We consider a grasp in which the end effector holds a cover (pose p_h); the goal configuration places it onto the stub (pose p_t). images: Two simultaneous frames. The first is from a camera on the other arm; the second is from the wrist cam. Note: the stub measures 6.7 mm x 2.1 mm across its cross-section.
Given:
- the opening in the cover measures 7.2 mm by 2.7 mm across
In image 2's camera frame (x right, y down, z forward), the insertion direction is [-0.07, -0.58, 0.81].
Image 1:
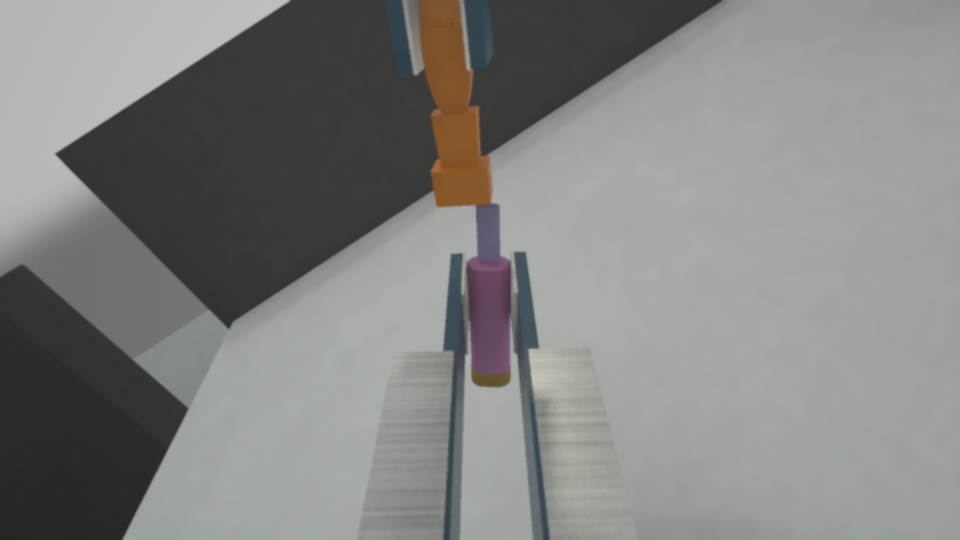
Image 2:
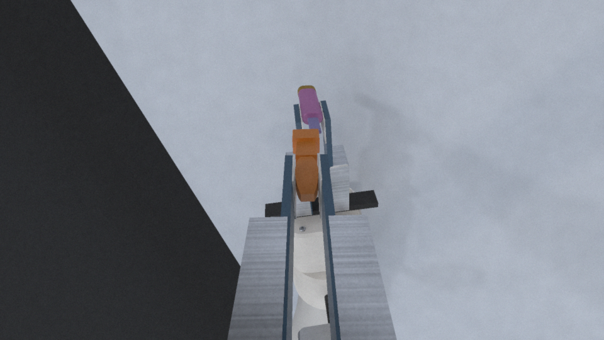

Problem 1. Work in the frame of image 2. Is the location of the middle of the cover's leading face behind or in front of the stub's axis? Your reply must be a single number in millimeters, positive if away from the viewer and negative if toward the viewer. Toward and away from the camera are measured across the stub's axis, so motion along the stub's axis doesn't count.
0.0

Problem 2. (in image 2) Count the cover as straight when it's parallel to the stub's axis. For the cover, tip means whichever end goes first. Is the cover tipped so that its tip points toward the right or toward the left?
Its tip points toward the right.

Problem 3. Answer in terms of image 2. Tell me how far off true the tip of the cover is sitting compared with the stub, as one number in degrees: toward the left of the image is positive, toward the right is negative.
-4°

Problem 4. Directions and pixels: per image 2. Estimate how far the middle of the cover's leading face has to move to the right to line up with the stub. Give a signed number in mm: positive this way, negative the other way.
6.1

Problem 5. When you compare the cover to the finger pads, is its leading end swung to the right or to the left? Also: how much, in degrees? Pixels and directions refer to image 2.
0°

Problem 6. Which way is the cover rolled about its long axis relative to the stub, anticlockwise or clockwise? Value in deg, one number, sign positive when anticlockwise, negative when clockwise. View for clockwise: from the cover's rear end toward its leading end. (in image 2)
0

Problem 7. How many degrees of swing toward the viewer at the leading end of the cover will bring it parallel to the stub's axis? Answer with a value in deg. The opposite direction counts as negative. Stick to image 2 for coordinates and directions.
0

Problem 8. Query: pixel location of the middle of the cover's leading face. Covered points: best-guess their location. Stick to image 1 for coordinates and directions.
(465, 199)

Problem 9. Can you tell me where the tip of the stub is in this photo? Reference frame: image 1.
(487, 203)

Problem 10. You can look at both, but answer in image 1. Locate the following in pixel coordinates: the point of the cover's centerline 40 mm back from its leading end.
(446, 37)

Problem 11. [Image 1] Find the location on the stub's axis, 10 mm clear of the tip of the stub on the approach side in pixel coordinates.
(487, 168)

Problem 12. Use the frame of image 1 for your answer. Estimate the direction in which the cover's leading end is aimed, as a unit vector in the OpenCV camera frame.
[0.10, 0.85, 0.51]

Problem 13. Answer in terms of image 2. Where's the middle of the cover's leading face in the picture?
(305, 136)

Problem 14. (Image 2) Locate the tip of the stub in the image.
(315, 132)

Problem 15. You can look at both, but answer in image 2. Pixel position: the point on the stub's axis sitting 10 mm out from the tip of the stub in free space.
(317, 141)

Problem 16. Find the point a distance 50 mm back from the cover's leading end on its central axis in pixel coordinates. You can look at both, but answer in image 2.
(307, 195)

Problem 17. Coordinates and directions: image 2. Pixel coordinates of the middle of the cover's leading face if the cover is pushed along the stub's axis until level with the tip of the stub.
(305, 135)

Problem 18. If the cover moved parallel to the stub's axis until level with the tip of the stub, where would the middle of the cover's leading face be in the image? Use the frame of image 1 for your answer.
(465, 205)
